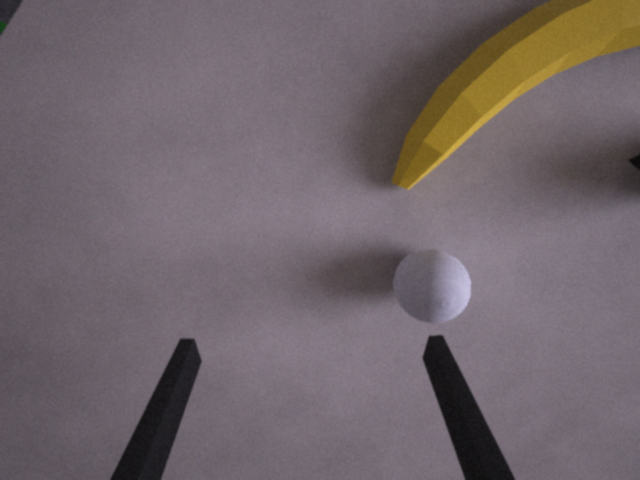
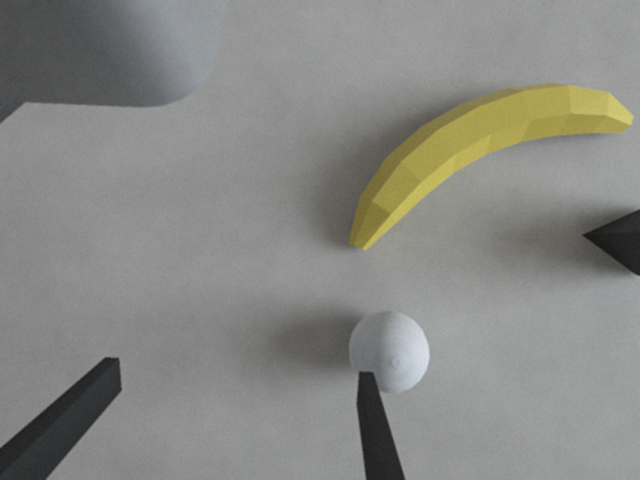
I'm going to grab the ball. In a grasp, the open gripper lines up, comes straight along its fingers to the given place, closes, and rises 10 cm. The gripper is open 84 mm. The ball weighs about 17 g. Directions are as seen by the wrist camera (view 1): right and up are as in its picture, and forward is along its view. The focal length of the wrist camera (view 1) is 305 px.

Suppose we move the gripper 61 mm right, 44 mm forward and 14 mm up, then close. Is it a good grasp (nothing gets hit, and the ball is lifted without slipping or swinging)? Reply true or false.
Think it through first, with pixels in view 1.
Open fingertips: (352, 291) and (514, 290)
Their height above the table: 22 mm
Way in: clear.
The fingers overlap it by 15 mm from their tips.
Width at the pads: 36 mm
Once gripped, the pads press on it about 10° from head-on.
Weight: about 17 g
Center of mass: (430, 285)
The pads can hold that.
Answer: true

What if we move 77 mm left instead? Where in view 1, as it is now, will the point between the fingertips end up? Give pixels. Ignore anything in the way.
(103, 348)

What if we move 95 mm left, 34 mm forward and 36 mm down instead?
(116, 398)
